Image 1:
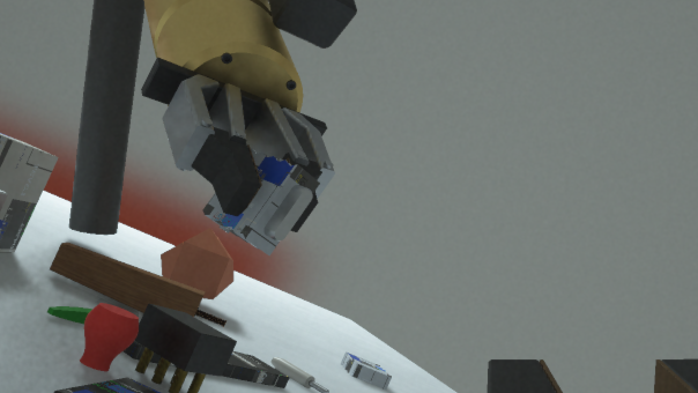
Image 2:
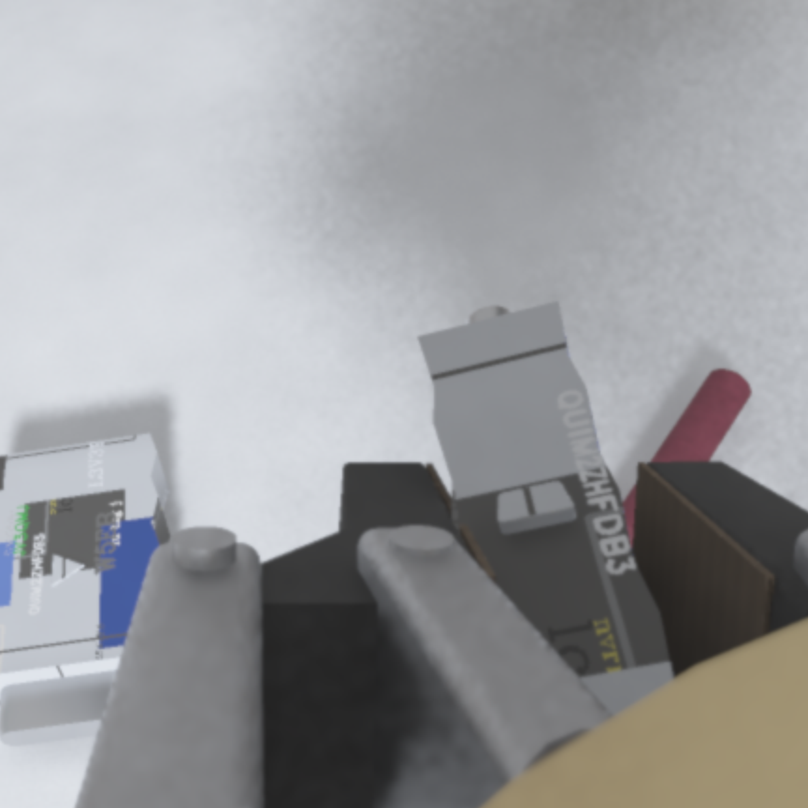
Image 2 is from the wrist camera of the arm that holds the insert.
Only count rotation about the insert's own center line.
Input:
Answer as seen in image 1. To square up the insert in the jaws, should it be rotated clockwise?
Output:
no

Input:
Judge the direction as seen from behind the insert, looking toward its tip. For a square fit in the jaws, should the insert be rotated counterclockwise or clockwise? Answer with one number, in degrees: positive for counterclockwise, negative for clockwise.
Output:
-19
